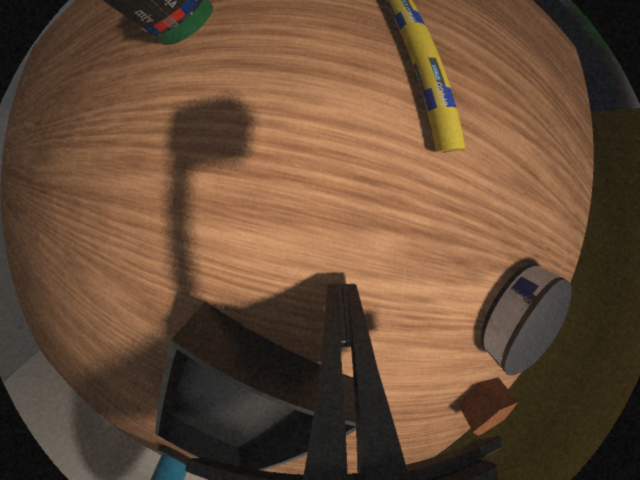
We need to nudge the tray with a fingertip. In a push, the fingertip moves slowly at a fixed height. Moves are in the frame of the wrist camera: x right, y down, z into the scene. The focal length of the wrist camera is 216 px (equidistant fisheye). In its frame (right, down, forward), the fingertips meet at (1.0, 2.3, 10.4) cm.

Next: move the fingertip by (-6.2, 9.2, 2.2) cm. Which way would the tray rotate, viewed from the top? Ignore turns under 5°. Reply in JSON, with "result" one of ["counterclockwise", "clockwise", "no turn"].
{"result": "no turn"}

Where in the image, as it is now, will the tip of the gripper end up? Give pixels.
(250, 394)

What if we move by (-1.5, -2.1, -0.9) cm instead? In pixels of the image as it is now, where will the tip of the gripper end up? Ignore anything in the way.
(309, 245)
